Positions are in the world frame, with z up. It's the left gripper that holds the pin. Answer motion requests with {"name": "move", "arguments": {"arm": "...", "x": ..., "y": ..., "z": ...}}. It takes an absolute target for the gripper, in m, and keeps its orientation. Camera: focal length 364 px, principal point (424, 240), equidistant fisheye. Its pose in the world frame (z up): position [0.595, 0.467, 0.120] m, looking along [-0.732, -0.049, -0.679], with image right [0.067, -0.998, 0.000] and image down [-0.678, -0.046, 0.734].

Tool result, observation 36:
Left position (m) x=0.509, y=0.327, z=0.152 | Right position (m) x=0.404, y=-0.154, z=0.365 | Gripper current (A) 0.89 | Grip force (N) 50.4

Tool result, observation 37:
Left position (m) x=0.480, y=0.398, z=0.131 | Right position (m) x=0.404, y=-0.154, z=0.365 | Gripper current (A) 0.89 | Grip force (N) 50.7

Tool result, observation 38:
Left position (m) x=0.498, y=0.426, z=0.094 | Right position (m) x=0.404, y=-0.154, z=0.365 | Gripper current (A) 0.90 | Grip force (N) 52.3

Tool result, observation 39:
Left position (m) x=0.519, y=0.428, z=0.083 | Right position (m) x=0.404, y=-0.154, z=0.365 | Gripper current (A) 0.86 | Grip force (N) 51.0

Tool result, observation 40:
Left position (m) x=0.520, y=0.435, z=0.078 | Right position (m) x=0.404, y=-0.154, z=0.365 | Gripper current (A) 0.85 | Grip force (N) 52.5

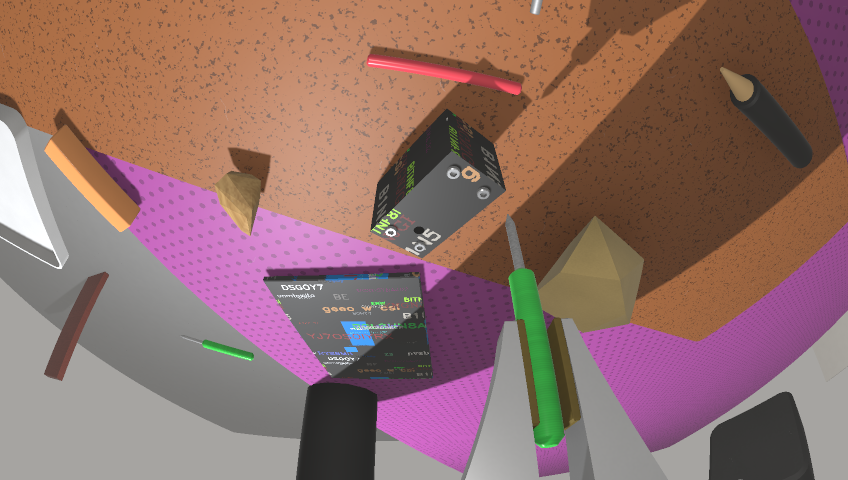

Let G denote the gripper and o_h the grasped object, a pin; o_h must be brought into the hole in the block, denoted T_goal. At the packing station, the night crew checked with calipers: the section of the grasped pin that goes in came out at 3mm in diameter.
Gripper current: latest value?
0.85 A
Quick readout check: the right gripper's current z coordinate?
0.365
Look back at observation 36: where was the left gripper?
x=0.509, y=0.327, z=0.152
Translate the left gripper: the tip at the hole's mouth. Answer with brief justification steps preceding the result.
Now at x=0.520, y=0.435, z=0.078
Move by x=-0.017, y=0.028, z=-0.007
x: 0.520 - 0.017 = 0.503
y: 0.435 + 0.028 = 0.463
z: 0.078 - 0.007 = 0.071
Answer: {"name": "move", "arguments": {"arm": "left", "x": 0.503, "y": 0.463, "z": 0.071}}
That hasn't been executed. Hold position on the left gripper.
{"name": "move", "arguments": {"arm": "left", "x": 0.520, "y": 0.435, "z": 0.078}}
